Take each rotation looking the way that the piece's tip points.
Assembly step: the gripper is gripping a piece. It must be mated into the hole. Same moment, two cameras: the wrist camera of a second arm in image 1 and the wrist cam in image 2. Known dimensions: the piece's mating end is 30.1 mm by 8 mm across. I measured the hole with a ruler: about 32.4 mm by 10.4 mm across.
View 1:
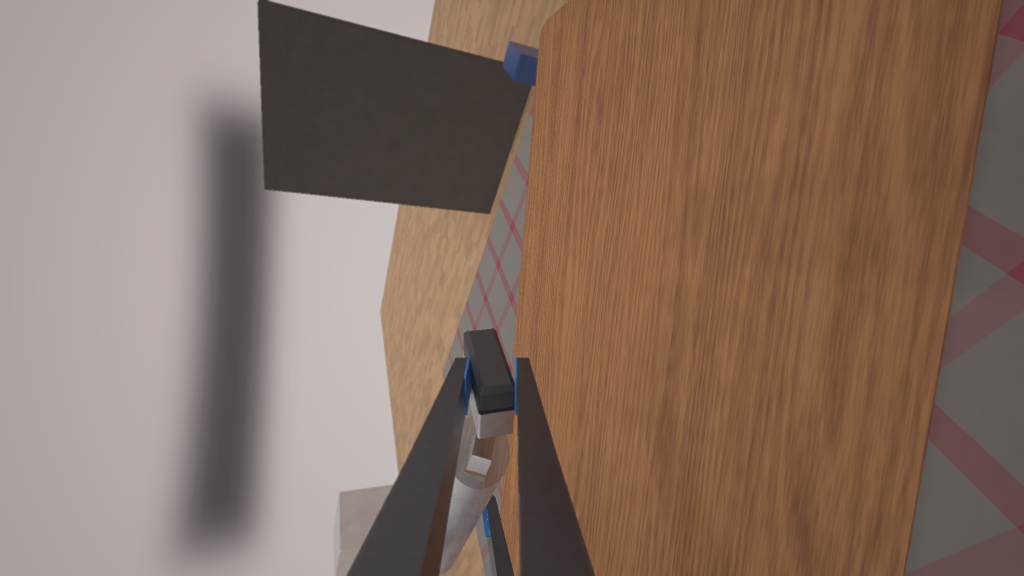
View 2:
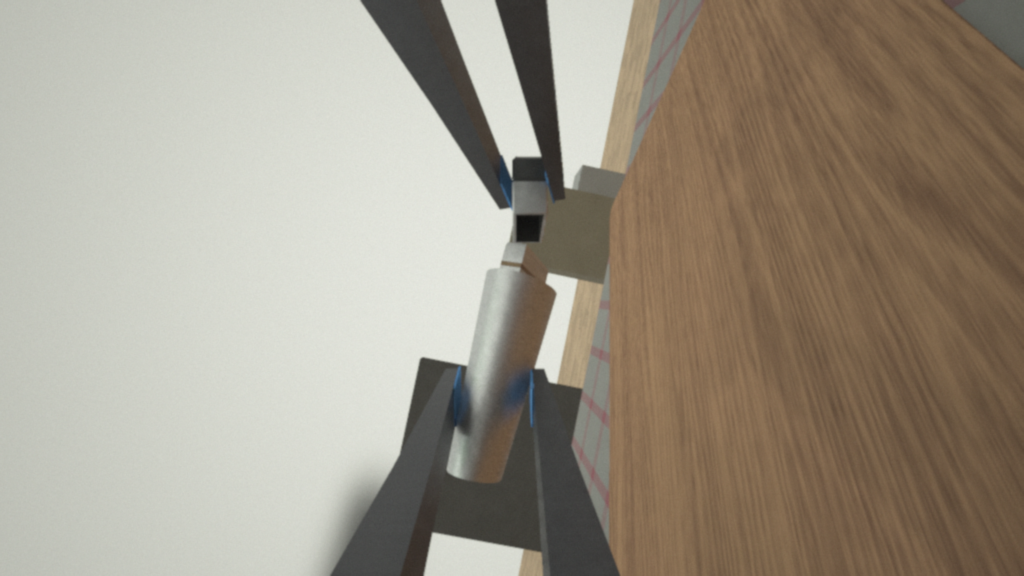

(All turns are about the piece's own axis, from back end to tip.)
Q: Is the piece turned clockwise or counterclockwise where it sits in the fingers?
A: counterclockwise

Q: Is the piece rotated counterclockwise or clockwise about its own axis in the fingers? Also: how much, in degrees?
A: counterclockwise, 20°
